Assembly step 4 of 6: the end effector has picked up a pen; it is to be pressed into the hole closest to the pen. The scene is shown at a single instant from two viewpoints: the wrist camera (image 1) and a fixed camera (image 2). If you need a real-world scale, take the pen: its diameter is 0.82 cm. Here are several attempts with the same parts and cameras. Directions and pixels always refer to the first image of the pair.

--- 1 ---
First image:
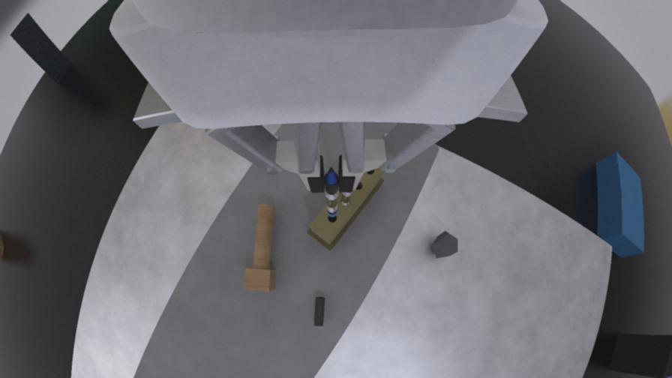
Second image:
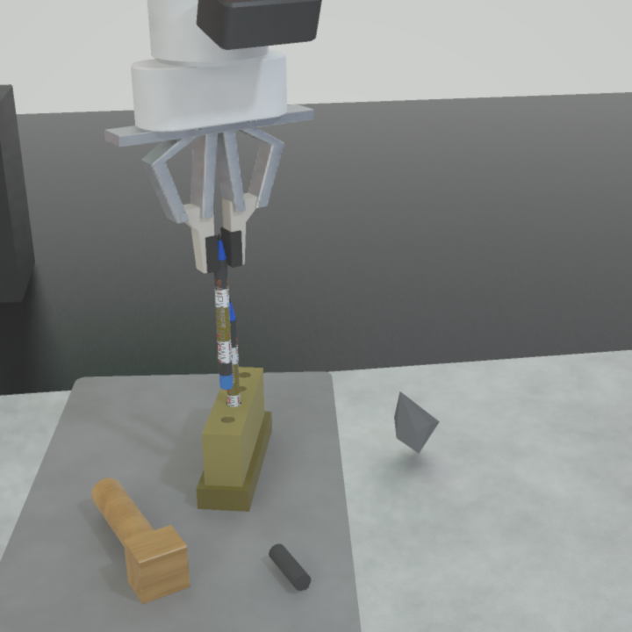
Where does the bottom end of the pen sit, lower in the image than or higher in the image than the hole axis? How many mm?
0 mm
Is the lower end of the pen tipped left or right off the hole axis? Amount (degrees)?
0°
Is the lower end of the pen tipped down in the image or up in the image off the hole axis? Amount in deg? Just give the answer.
0°
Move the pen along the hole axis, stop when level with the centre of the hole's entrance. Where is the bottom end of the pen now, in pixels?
(332, 217)
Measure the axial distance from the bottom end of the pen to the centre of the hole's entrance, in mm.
22 mm

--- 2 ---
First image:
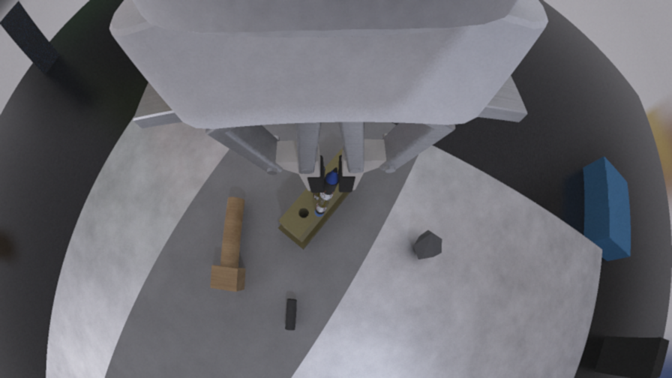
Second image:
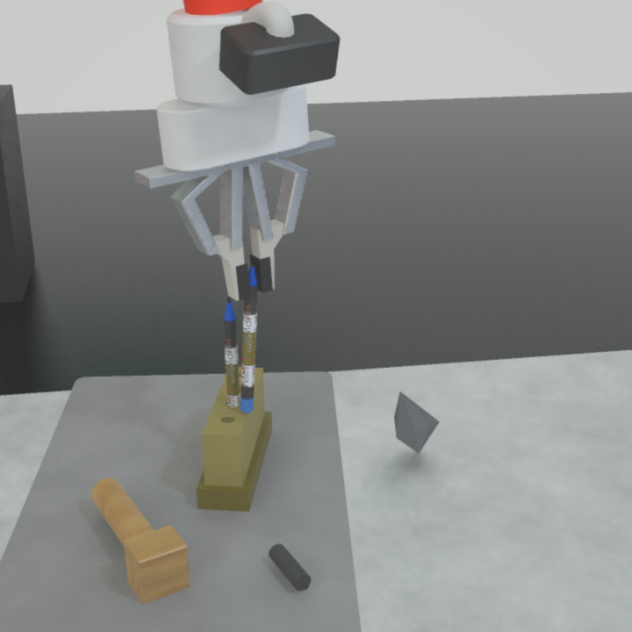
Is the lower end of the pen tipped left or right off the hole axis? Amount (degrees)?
left, 5°
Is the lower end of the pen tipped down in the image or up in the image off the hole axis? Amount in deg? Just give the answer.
0°
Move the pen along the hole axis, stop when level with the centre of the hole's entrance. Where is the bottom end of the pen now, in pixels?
(319, 212)
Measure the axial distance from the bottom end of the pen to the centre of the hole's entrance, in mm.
2 mm

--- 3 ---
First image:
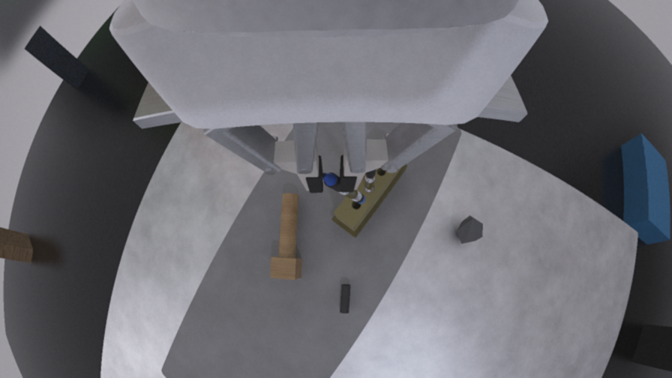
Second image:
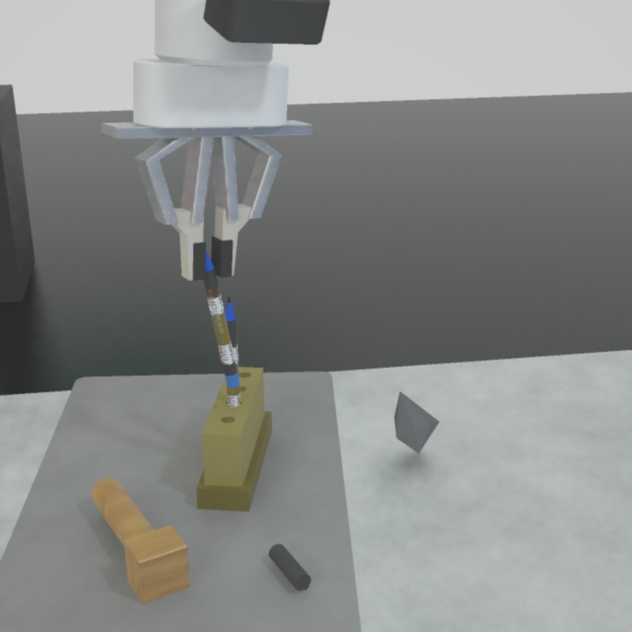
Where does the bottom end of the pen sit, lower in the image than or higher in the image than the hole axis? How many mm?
0 mm
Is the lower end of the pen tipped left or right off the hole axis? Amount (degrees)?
right, 11°
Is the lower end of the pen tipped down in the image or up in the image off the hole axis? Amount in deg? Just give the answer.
up, 5°
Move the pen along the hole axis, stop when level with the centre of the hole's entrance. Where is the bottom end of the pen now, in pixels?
(361, 204)
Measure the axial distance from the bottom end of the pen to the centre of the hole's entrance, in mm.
23 mm

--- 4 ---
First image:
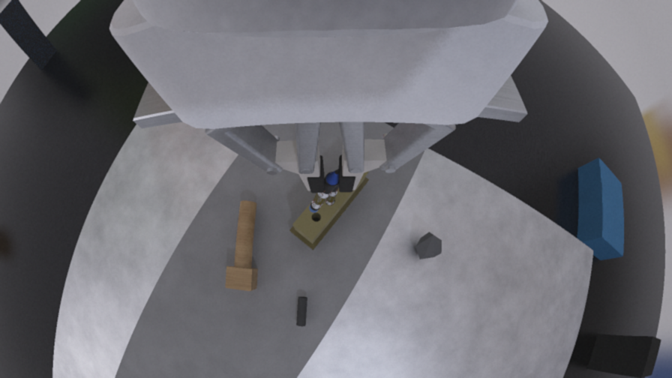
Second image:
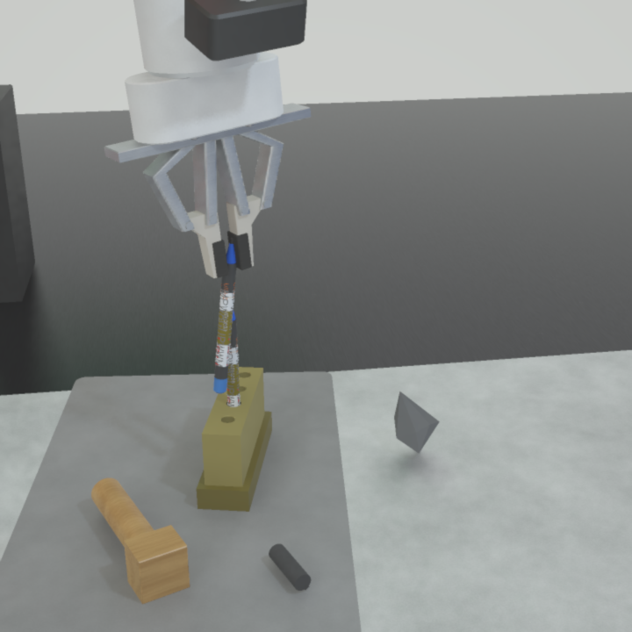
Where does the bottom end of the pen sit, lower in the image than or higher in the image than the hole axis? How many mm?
higher, 4 mm
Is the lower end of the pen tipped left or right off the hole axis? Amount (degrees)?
left, 7°
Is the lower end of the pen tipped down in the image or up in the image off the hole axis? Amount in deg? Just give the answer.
up, 2°
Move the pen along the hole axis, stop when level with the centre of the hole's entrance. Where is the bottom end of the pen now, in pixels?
(313, 212)
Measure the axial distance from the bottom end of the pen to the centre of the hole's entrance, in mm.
18 mm

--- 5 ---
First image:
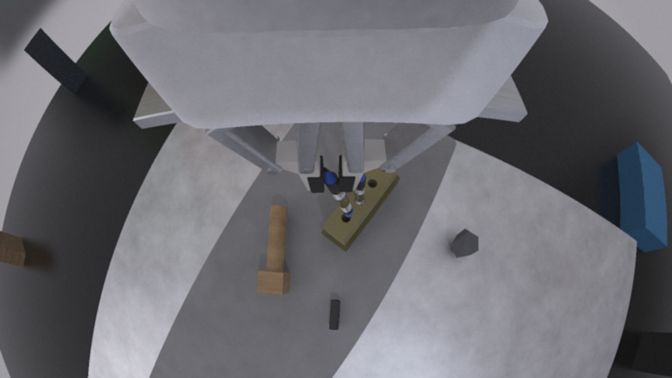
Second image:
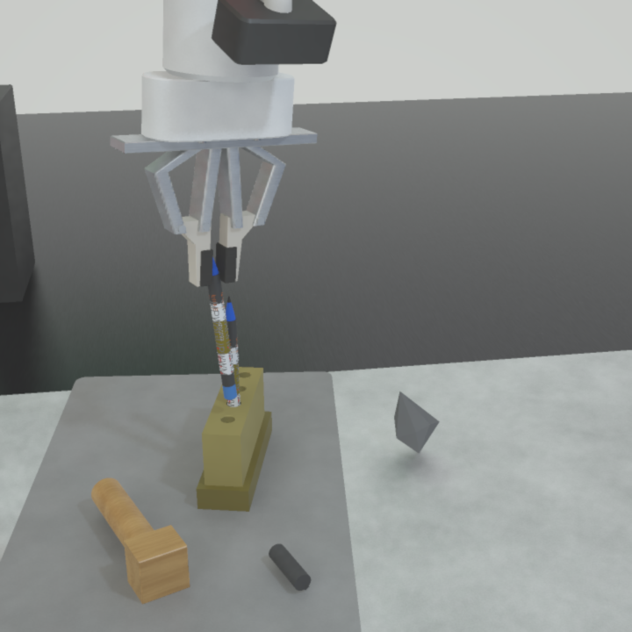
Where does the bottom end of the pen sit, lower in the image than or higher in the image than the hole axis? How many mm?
higher, 1 mm
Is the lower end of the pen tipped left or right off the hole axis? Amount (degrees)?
right, 5°
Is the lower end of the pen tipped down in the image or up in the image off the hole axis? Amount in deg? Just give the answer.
0°
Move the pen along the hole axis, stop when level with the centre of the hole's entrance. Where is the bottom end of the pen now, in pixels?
(349, 216)
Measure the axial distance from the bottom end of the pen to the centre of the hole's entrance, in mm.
14 mm
